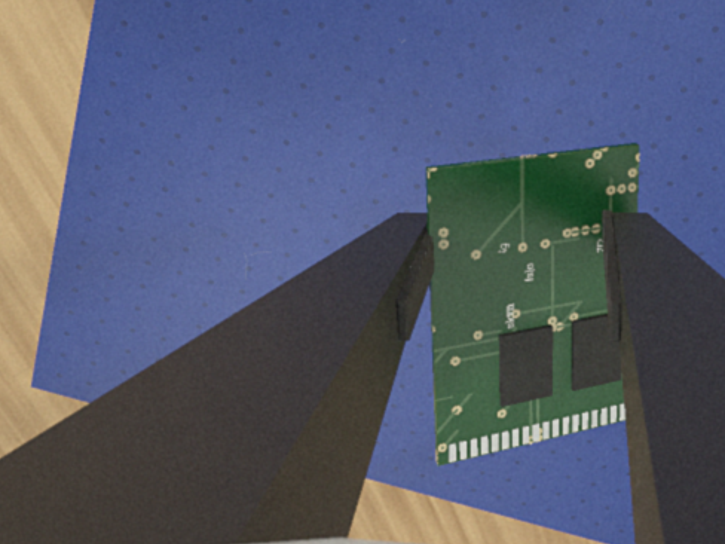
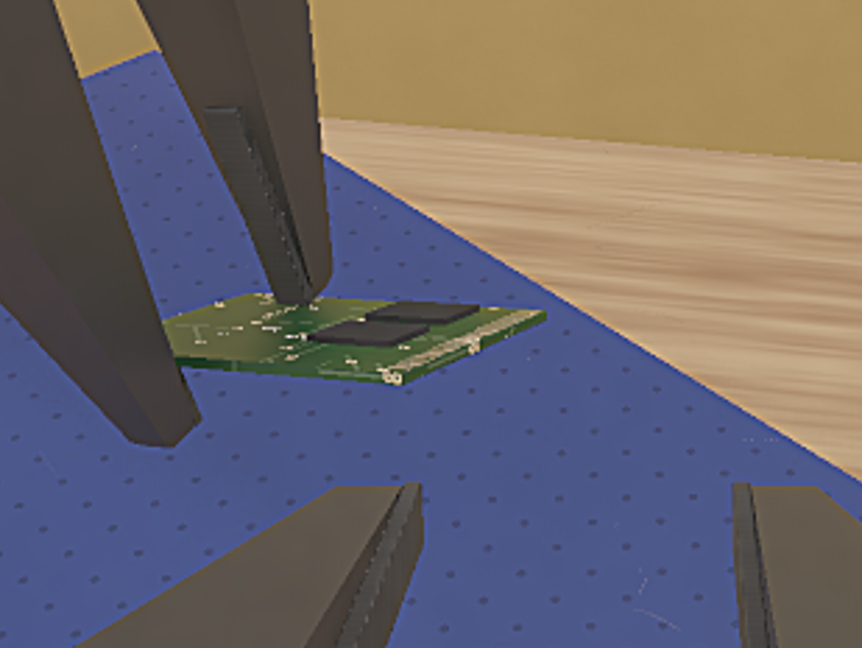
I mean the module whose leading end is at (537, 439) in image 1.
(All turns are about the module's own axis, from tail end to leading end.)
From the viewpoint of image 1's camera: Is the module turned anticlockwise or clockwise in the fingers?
anticlockwise
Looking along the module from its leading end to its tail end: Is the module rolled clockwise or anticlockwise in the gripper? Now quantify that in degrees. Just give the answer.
clockwise, 22°
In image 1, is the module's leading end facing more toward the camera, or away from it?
away
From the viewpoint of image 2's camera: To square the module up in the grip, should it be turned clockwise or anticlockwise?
anticlockwise
